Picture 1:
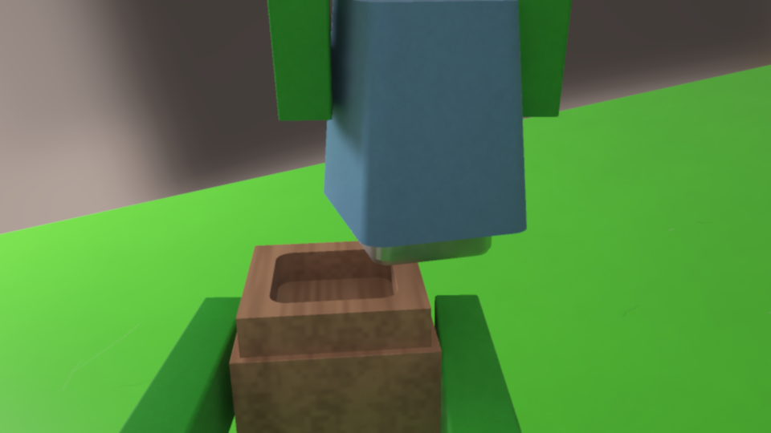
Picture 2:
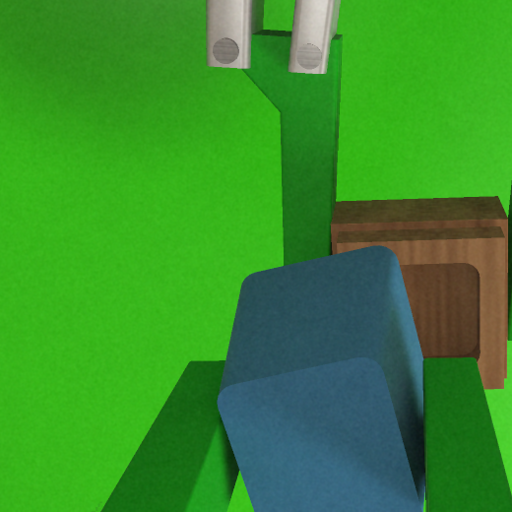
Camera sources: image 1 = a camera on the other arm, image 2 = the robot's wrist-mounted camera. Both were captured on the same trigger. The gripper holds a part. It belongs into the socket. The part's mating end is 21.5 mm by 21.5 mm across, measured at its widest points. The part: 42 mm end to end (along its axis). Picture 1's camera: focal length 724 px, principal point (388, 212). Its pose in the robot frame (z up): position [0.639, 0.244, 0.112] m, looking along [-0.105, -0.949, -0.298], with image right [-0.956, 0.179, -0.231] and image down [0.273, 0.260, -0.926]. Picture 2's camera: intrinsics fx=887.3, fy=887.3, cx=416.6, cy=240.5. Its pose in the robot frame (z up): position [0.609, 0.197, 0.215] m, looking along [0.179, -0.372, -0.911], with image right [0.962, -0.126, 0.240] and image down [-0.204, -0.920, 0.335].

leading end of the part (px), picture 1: (417, 240)
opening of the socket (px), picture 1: (333, 273)
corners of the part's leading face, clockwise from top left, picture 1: (348, 227), (450, 217), (492, 254), (377, 267)
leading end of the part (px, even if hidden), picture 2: (342, 333)
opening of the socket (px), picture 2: (422, 318)
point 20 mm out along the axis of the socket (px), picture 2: (427, 364)
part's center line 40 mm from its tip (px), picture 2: (323, 454)
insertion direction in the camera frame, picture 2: [-0.03, -0.31, 0.95]
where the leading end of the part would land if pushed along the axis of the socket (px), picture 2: (343, 321)
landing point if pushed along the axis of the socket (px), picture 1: (417, 269)
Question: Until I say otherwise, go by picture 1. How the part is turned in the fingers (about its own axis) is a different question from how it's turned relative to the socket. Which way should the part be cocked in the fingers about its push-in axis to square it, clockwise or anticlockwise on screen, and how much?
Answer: clockwise, 13°
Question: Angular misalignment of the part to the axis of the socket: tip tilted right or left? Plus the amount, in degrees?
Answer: left, 1 deg
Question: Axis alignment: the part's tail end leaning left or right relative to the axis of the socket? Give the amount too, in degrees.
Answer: right, 1 deg
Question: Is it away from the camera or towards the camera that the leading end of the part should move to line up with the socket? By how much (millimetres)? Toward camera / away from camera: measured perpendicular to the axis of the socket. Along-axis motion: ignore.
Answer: towards, 0.8 mm
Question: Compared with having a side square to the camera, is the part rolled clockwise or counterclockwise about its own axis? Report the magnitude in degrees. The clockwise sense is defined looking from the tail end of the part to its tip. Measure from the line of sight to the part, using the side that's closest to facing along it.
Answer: counterclockwise, 18 deg
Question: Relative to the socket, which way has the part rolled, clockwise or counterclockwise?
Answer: counterclockwise
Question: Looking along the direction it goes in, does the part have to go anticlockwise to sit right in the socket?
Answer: No
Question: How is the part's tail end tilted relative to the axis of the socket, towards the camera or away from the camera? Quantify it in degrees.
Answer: away, 1 deg
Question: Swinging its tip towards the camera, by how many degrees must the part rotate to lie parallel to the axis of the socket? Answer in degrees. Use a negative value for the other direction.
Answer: -1
